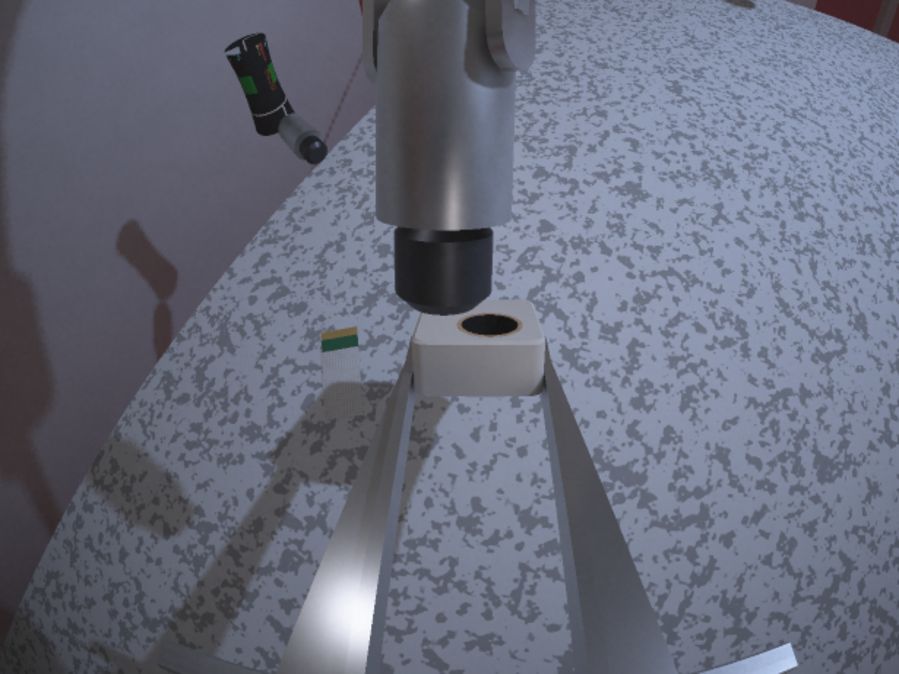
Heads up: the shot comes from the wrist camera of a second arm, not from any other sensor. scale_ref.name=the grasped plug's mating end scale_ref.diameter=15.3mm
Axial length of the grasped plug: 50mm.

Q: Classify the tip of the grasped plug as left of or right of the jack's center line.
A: Left
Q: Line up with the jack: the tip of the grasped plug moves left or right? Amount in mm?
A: Right, 9.4 mm
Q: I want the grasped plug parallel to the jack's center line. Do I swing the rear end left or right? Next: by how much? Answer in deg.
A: Left, 1°
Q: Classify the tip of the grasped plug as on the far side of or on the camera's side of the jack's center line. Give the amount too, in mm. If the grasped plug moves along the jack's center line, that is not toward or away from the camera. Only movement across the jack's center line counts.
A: Camera's side, 49.8 mm
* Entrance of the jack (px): (489, 324)
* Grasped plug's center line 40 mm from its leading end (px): (447, 44)
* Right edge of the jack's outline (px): (518, 324)
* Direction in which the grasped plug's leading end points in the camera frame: [-0.02, 0.98, 0.22]
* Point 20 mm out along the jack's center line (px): (490, 254)
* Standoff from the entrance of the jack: 23.5 mm
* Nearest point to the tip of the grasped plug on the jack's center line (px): (490, 241)
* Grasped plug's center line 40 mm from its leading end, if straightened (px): (442, 46)
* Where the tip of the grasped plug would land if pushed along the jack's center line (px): (446, 425)
